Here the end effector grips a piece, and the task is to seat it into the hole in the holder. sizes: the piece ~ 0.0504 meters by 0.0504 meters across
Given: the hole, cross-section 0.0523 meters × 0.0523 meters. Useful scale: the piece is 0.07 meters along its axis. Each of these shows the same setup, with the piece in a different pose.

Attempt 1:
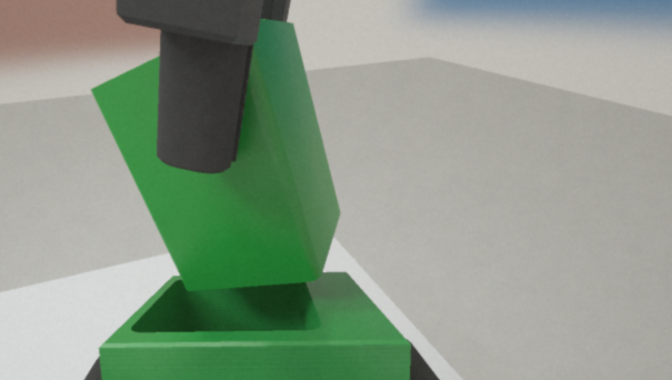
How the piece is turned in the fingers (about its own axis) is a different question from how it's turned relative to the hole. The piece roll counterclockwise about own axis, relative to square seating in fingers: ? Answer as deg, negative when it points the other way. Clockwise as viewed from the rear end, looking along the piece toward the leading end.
-11
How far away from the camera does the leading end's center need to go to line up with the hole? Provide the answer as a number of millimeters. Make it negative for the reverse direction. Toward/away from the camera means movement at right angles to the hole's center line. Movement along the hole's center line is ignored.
-18.4
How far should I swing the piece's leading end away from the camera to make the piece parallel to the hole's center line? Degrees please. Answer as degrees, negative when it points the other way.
-14
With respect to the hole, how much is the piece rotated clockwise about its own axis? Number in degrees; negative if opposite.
21
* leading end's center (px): (267, 248)

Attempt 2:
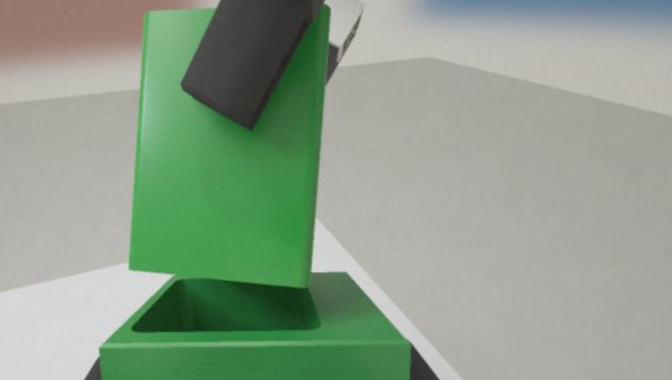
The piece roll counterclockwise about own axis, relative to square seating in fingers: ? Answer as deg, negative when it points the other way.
0
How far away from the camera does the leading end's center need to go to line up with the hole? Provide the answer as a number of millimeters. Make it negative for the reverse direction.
0.5
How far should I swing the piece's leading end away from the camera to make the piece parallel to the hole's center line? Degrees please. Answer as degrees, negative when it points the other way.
7
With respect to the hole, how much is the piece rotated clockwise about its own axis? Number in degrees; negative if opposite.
8
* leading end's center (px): (234, 269)
